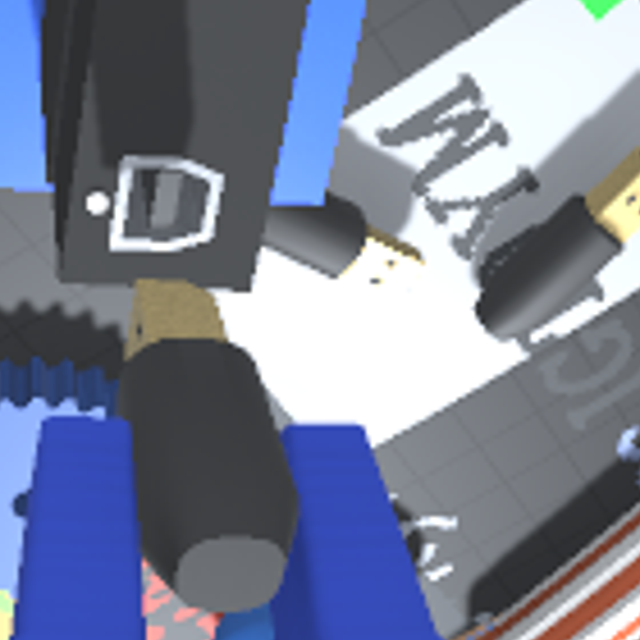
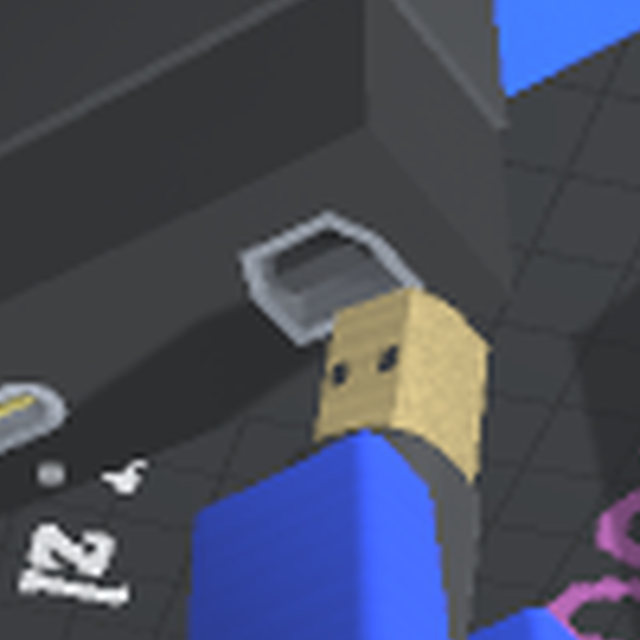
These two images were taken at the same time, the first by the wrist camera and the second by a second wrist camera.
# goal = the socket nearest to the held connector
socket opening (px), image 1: [166, 205]
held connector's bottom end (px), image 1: [170, 318]
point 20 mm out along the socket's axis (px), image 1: [191, 339]
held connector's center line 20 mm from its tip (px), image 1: [199, 442]
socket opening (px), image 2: [323, 276]
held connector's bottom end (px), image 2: [405, 329]
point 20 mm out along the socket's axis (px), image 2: [318, 505]
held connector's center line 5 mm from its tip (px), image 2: [396, 391]
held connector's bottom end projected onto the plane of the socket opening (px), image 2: [402, 234]
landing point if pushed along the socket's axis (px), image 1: [160, 262]
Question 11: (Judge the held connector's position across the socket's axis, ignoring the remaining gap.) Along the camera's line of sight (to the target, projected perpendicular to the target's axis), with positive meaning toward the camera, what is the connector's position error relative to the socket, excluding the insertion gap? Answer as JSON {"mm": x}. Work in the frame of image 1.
{"mm": -6.3}
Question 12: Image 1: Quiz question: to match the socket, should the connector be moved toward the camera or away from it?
Toward it
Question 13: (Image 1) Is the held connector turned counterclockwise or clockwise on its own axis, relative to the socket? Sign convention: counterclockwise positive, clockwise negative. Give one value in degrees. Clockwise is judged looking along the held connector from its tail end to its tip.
0
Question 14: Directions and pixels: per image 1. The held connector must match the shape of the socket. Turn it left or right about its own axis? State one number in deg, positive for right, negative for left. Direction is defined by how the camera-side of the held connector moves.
0
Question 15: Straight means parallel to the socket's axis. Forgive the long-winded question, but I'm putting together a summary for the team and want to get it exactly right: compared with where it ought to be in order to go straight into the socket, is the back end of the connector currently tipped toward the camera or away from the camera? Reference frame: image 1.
Toward
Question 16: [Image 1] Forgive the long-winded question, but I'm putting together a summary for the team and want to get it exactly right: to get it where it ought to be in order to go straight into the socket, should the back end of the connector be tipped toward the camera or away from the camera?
Away
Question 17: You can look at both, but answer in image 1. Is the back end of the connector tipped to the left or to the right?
right
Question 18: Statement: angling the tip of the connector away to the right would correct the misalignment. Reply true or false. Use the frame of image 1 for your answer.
true
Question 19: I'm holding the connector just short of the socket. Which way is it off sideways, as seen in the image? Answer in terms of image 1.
Left.
